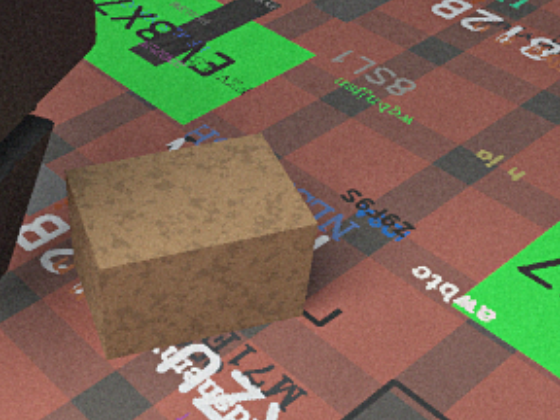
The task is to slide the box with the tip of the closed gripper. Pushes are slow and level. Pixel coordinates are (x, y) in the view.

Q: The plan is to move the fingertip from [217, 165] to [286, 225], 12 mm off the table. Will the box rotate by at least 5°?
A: Yes
